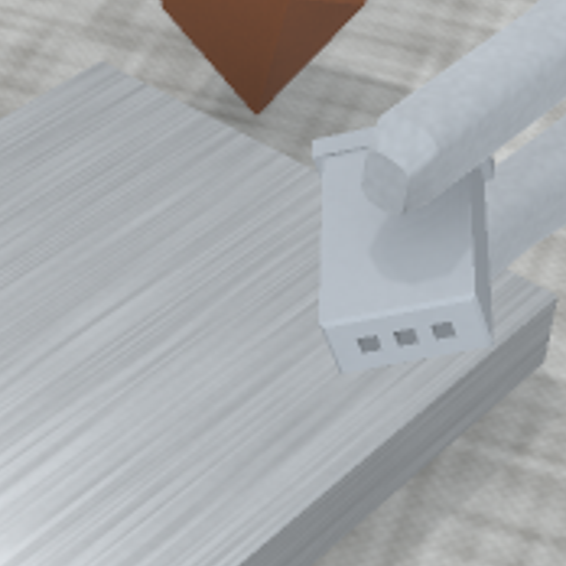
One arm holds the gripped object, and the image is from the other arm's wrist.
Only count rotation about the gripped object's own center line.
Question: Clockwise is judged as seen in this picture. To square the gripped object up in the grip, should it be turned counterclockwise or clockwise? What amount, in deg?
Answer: 22 degrees clockwise
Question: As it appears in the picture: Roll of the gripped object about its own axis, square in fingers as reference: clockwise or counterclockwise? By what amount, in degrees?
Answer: 22 degrees counterclockwise
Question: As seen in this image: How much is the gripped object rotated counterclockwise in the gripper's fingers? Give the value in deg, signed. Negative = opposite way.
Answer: 22
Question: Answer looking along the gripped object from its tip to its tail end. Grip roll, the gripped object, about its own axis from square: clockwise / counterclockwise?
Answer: Counterclockwise
